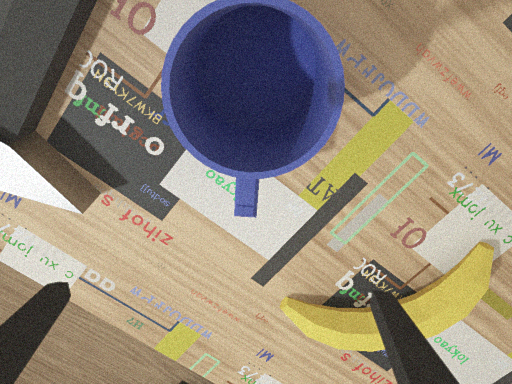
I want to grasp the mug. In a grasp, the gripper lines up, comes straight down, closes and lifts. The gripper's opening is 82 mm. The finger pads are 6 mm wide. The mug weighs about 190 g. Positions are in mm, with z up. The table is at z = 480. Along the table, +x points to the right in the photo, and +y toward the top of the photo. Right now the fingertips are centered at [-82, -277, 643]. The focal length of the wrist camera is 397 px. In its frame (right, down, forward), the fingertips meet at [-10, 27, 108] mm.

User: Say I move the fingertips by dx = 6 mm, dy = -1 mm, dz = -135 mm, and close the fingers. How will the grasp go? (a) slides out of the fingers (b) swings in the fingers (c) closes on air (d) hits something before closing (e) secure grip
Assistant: e

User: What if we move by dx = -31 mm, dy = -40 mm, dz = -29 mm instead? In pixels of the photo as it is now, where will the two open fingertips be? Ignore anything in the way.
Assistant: [42, 325] and [257, 332]

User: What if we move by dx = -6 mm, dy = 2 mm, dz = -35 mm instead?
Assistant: [96, 220] and [330, 226]

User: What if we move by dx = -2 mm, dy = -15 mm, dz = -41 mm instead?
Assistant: [118, 252] and [334, 258]

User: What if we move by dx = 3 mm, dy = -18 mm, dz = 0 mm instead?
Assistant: [92, 339] and [373, 348]

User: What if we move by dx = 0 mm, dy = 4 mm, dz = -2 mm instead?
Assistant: [70, 273] and [370, 281]

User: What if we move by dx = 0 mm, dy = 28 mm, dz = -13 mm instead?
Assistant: [71, 174] and [371, 181]
